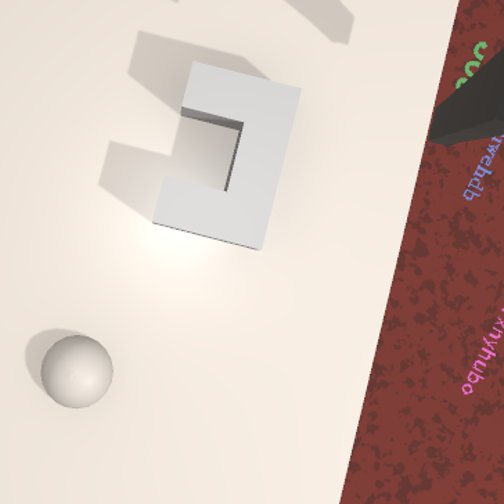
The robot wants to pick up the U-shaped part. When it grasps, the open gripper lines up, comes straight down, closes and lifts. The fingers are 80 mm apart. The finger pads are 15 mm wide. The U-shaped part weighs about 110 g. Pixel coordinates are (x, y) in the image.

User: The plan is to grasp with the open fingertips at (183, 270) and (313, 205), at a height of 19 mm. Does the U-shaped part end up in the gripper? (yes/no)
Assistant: no
